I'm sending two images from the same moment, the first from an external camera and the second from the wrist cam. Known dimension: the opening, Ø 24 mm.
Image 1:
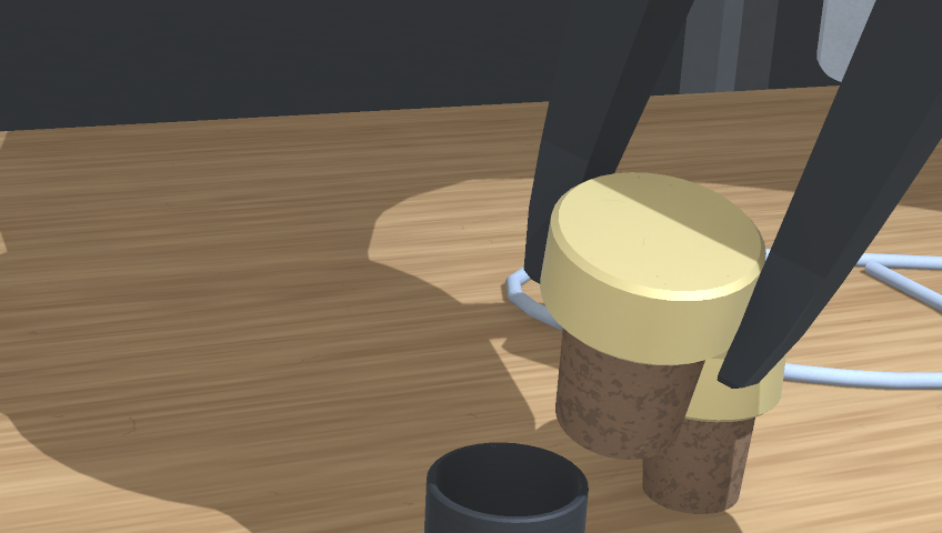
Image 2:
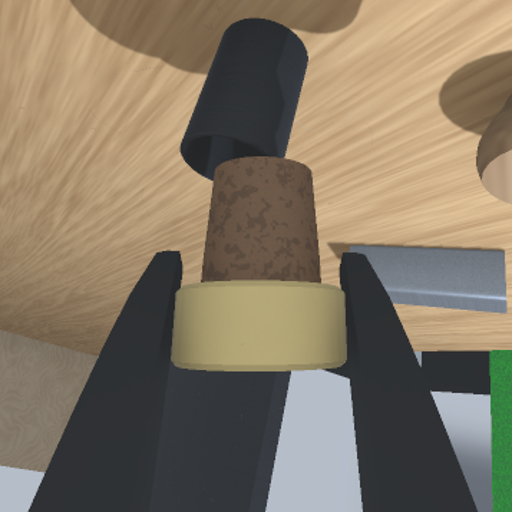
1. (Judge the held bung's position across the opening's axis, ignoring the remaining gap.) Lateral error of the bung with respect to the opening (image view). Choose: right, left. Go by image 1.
Right
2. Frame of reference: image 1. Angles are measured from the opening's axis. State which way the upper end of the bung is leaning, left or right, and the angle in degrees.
Right, 5 degrees
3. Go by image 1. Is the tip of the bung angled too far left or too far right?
Too far left
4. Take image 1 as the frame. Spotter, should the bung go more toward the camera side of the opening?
Yes
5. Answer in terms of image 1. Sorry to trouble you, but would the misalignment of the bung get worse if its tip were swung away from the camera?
Yes
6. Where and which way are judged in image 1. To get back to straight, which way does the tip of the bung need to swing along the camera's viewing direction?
Toward the camera
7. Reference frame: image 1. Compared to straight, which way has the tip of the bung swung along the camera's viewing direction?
Away from the camera
